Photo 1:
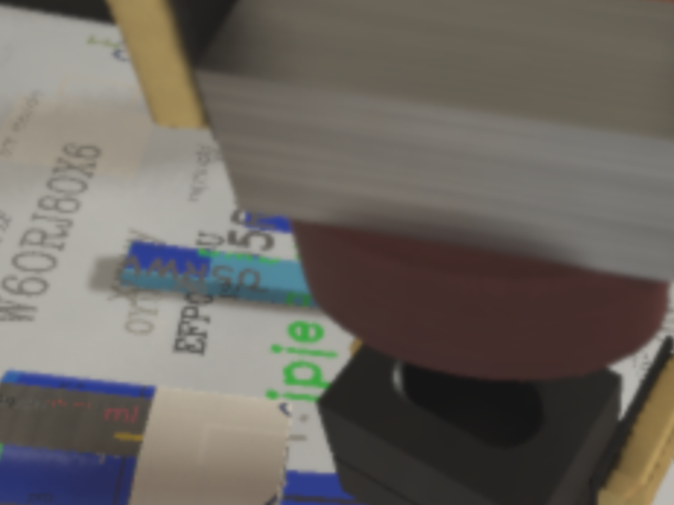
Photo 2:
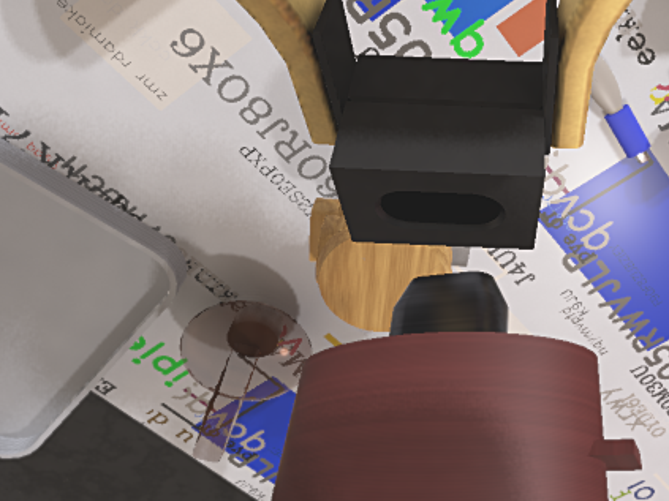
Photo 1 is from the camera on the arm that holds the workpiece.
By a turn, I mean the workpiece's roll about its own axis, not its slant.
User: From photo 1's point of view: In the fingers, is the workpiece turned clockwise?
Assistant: yes

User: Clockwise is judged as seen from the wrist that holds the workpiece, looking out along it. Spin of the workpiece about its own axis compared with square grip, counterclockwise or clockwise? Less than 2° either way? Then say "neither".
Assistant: clockwise

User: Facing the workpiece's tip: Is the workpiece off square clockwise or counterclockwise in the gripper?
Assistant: counterclockwise

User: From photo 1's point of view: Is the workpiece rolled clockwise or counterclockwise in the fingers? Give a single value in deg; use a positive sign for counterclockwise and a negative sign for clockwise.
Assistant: -9.5
